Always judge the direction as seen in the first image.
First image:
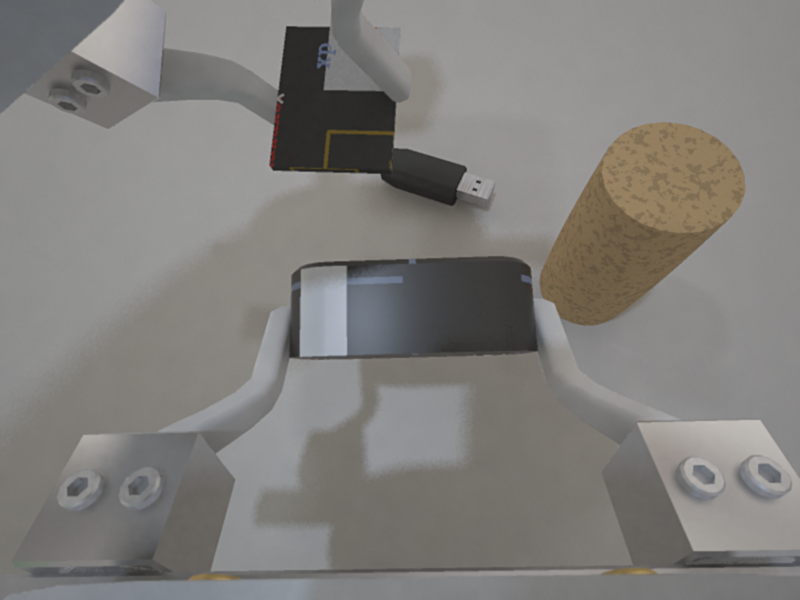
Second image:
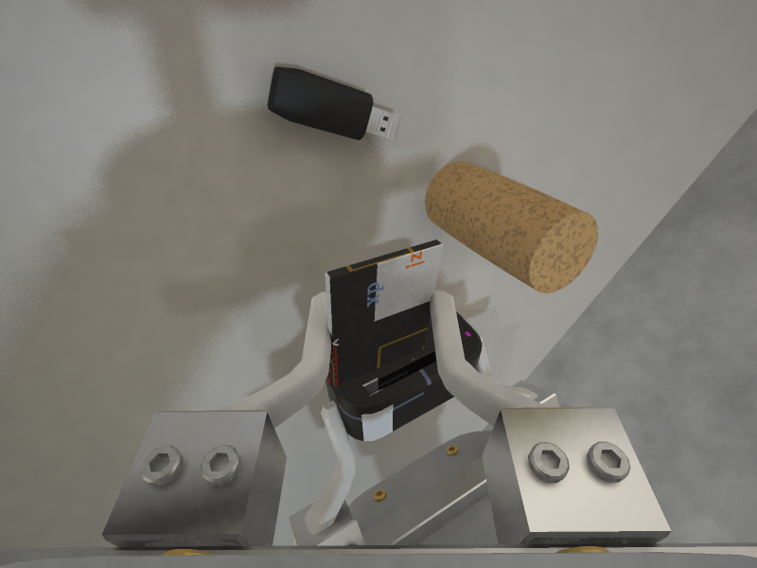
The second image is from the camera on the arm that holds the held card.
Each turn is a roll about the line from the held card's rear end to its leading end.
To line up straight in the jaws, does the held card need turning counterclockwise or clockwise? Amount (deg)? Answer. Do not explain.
counterclockwise, 29 deg
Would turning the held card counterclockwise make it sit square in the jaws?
yes
